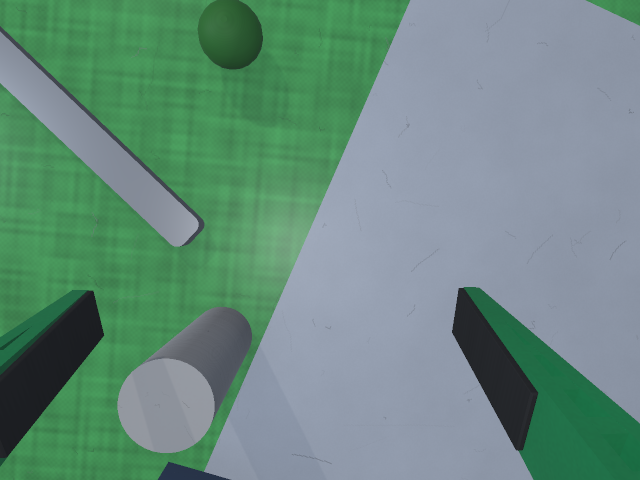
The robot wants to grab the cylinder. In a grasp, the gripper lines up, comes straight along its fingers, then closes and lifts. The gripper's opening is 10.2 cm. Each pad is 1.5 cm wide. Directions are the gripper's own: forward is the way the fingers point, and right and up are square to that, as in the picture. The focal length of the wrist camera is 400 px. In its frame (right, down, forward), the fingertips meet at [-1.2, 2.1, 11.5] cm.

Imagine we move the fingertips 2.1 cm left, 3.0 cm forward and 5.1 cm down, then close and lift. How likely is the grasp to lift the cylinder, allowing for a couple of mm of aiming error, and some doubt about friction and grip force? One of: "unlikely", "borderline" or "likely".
likely

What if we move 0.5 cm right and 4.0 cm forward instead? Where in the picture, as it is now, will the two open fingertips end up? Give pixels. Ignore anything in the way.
[164, 254] and [433, 253]

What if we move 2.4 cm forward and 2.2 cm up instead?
[122, 213] and [438, 212]

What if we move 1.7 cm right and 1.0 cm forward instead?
[170, 294] and [496, 292]

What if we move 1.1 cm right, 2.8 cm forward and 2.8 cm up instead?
[159, 192] and [472, 191]

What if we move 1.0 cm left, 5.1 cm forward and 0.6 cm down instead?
[139, 256] and [388, 255]

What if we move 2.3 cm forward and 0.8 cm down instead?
[137, 297] and [430, 295]

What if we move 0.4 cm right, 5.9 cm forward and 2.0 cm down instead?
[183, 277] and [413, 276]

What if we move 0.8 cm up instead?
[93, 287] and [458, 285]
